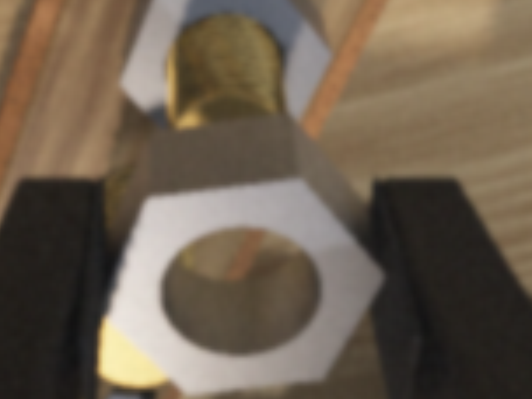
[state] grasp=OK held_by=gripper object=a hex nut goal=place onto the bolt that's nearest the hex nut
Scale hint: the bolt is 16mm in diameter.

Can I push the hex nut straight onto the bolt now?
Yes. It's lined up and straight, so slide it straight on.
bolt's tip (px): (230, 150)
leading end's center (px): (235, 220)
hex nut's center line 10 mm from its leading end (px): (239, 273)
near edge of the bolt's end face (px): (227, 98)
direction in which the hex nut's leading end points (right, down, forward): [0.00, -0.58, 0.81]
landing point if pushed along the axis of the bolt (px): (230, 150)
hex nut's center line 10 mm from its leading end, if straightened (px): (239, 273)
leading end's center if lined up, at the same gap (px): (235, 220)
